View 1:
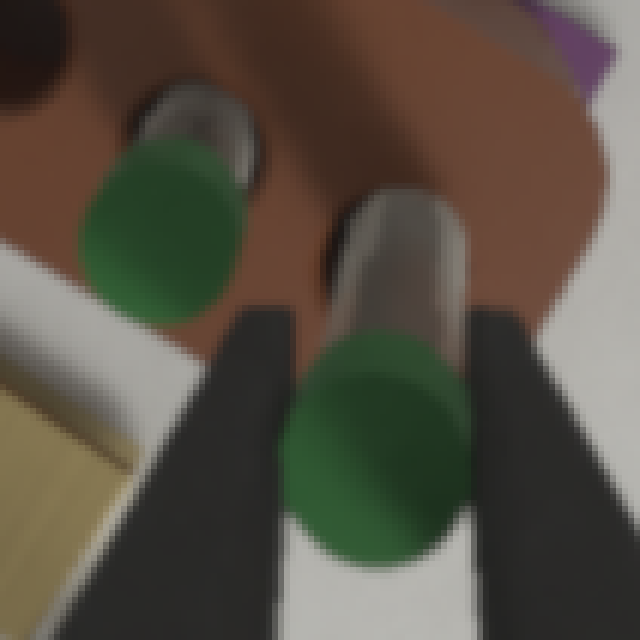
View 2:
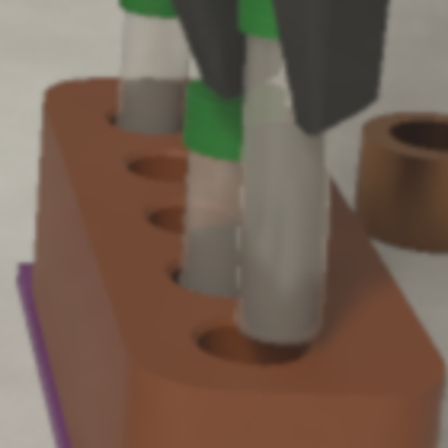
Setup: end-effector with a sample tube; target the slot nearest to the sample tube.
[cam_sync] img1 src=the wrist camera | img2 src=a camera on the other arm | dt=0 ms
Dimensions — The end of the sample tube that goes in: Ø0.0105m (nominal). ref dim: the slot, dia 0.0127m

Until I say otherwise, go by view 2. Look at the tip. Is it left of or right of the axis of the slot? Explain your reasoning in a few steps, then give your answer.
Tip at (278, 329), slot at (249, 340)
Gap along the axis ≈ 1.6 mm
Pushed straight in, it lands at (277, 341)
Its miss has a component of 27.7 px right
Scale that way ≈ 8.31 px/mm
Offset = 27.7 / 8.31 = 3.3 mm
Answer: right
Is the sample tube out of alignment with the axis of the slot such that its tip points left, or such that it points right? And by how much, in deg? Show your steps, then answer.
Tip at (278, 329)
20 mm back along its center line: (285, 178)
If it were straight, that would be at (292, 181)
The difference has a component of 7.4 px left
At about 8.5 px/mm, that's 7.4 / 8.5 = 0.9 mm
Its rear end leans asin(0.9 / 20) = 3° that way, so its tip points right
Answer: right, 3°
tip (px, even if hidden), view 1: (406, 243)
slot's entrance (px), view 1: (387, 270)
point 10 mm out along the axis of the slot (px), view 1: (388, 308)
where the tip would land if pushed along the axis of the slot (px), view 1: (406, 237)
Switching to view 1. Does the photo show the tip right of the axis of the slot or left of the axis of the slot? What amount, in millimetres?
right, 1.8 mm
